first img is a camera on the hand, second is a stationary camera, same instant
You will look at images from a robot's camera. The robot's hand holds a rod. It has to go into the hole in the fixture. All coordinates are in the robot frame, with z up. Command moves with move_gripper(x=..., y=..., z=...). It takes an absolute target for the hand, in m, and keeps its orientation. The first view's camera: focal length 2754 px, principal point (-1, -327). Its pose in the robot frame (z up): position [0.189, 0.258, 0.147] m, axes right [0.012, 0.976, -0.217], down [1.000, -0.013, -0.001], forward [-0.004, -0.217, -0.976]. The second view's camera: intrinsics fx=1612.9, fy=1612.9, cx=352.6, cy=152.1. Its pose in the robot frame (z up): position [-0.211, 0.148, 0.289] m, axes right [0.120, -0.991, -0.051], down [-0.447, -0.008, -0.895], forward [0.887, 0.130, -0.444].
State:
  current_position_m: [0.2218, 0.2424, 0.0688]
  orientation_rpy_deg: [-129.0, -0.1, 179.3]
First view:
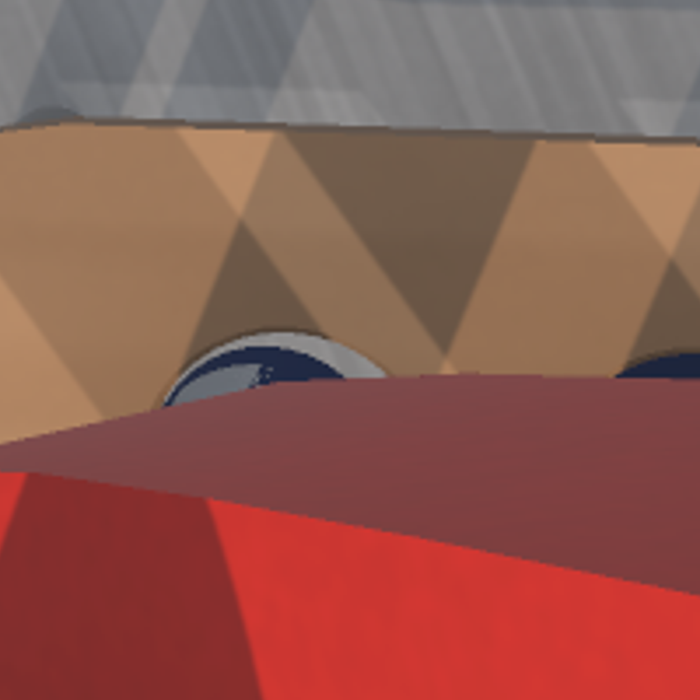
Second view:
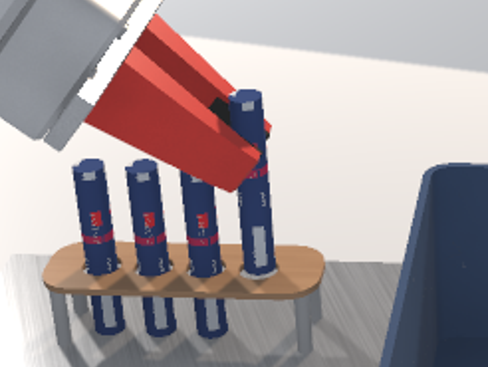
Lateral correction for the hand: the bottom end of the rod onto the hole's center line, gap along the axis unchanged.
move_gripper(x=0.2228, y=0.2431, z=0.0688)
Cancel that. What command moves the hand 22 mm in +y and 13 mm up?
move_gripper(x=0.2218, y=0.2644, z=0.0818)
